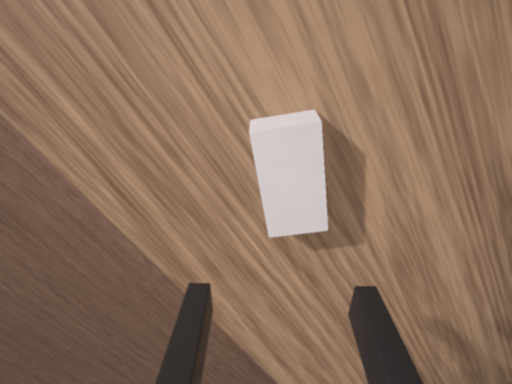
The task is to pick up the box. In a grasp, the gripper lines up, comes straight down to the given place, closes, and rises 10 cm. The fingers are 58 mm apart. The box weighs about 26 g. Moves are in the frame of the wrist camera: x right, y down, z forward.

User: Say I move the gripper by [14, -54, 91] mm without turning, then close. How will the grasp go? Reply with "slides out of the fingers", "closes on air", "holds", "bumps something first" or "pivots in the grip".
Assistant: holds

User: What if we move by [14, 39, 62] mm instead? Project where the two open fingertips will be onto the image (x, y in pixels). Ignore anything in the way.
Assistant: [249, 325] and [342, 327]

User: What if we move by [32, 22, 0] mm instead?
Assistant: [287, 351] and [426, 353]

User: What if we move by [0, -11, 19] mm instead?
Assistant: [217, 260] and [338, 262]

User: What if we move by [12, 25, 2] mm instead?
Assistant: [240, 355] and [377, 357]

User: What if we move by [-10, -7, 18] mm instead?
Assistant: [197, 270] and [319, 272]

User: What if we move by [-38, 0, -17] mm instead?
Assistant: [100, 314] and [260, 317]

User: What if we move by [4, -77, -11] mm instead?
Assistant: [217, 105] and [370, 107]

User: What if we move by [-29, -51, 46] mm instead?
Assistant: [173, 180] and [275, 182]
